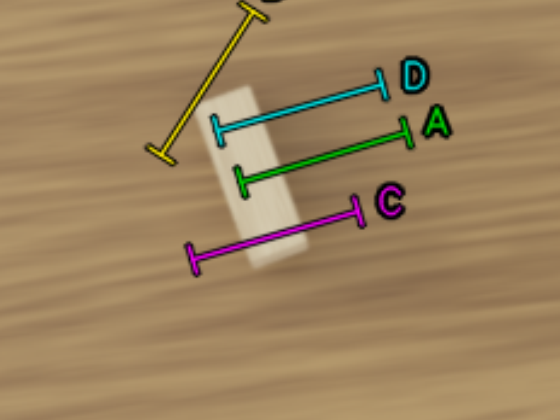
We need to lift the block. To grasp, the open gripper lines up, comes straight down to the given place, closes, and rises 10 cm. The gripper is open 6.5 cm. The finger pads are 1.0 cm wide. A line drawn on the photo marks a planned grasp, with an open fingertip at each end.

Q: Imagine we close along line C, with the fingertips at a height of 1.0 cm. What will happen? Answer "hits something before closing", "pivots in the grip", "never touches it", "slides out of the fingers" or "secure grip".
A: secure grip
